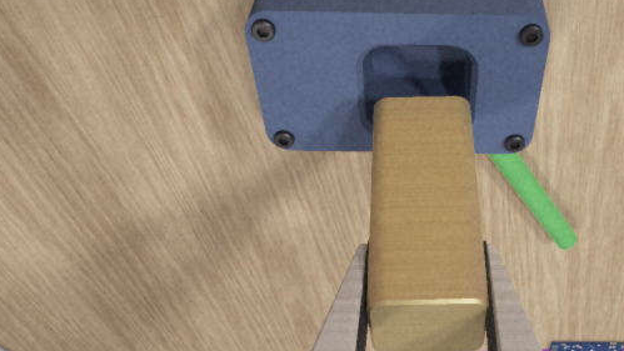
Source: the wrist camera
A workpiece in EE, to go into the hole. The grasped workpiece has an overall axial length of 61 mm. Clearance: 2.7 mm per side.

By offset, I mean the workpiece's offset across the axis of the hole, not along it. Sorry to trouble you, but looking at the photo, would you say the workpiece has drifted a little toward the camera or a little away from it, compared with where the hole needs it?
away
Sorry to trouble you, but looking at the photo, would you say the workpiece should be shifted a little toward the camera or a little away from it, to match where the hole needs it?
toward
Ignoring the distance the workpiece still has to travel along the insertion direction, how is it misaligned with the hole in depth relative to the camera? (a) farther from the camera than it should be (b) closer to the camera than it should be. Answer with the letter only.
a
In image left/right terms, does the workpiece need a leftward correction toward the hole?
Yes
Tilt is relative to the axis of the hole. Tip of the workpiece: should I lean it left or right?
Right.
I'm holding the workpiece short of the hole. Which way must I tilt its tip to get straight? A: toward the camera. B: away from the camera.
B
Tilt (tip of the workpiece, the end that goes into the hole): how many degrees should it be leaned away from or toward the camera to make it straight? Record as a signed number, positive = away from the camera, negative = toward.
5.5°
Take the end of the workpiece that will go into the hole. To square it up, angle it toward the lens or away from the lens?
Away from the lens
